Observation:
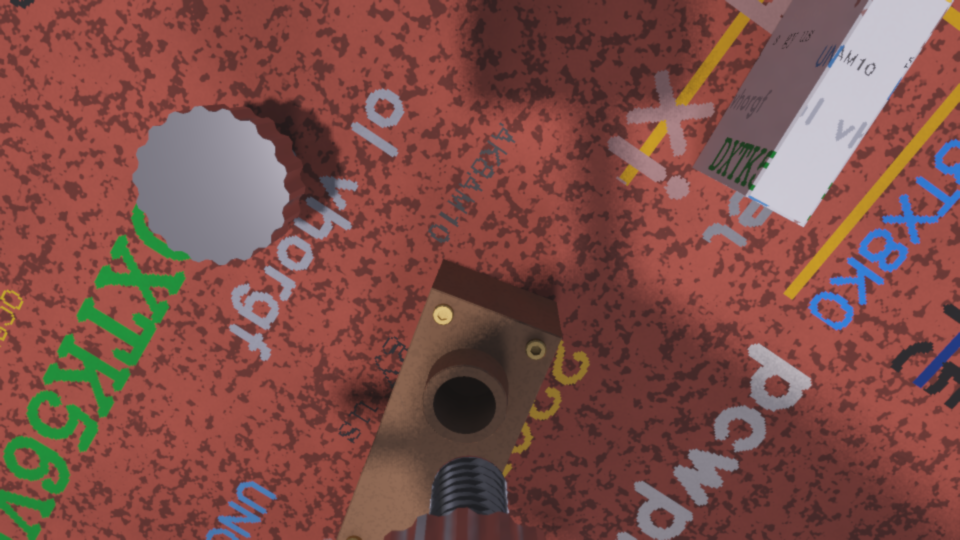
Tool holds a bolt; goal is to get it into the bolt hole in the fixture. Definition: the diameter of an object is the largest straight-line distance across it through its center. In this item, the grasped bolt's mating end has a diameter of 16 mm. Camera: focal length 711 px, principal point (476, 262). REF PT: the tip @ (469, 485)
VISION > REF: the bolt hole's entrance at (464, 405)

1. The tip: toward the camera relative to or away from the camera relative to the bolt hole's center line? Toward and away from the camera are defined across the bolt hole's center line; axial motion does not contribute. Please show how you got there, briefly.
Tip at (469, 485), bolt hole at (464, 405)
Gap along the axis ≈ 35.4 mm
Pushed straight in, it lands at (478, 410)
Its miss has a component of 2.4 px away from the camera
Scale that way ≈ 3.51 px/mm
Offset = 2.4 / 3.51 = 0.7 mm
=> Away
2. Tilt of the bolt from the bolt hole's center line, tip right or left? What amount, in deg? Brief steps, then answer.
Tip at (469, 485)
10 mm back along its center line: (468, 516)
If it were straight, that would be at (465, 513)
The difference has a component of 3.3 px right
At about 5.03 px/mm, that's 3.3 / 5.03 = 0.7 mm
Its tail end leans asin(0.7 / 10) = 4° that way, so its tip points left
=> Left, 4 degrees
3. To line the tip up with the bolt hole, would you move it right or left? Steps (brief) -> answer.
Tip at (469, 485), bolt hole at (464, 405)
Gap along the axis ≈ 35.4 mm
Pushed straight in, it lands at (478, 410)
Its miss has a component of 14.6 px right
Scale that way ≈ 3.84 px/mm
Offset = 14.6 / 3.84 = 3.8 mm
=> Left
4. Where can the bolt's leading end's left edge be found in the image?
(435, 482)
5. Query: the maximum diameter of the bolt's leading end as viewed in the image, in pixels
68 px
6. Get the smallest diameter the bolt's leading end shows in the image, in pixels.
58 px
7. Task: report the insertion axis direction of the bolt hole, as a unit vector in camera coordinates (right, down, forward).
[0.06, -0.25, 0.97]
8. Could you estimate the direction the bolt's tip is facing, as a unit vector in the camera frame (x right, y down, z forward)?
[0.00, -0.31, 0.95]
